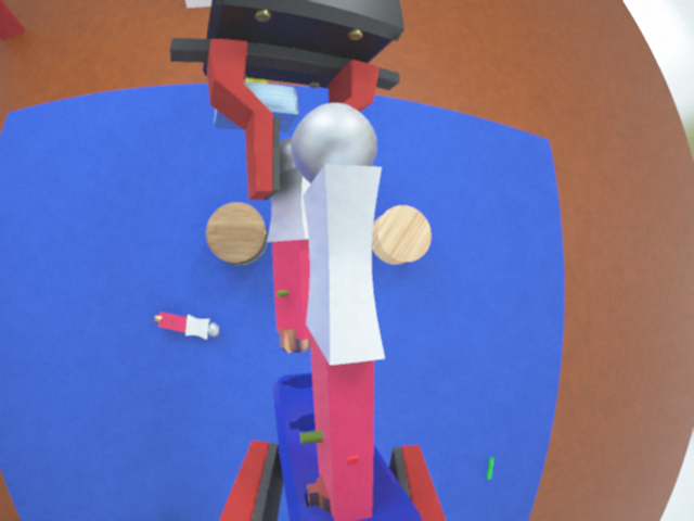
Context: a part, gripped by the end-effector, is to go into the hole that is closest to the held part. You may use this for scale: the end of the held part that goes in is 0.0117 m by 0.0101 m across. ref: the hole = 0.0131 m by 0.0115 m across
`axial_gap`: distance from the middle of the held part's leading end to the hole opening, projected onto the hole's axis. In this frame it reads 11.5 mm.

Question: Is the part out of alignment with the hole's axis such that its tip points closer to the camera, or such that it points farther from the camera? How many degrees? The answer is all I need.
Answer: 0°
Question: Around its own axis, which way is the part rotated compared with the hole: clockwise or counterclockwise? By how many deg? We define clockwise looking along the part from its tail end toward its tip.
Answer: counterclockwise, 33°
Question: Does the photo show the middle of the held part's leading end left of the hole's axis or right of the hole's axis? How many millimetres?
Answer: left, 1.0 mm
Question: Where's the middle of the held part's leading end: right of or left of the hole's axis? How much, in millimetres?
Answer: left, 1.0 mm
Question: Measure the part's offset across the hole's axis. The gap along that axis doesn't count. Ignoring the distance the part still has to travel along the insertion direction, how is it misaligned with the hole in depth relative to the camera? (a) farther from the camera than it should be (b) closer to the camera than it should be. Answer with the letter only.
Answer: a
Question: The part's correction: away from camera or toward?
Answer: Toward the camera.
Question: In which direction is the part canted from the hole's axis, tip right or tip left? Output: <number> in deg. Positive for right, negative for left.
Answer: 0
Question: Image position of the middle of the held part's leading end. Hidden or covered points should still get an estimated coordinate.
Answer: (298, 349)
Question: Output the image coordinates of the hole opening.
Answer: (302, 381)
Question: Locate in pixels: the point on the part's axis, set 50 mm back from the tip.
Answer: (292, 206)
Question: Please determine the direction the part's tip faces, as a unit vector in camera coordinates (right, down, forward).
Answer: [0.03, 1.00, 0.04]
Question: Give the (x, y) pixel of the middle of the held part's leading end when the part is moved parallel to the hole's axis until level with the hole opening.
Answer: (299, 378)
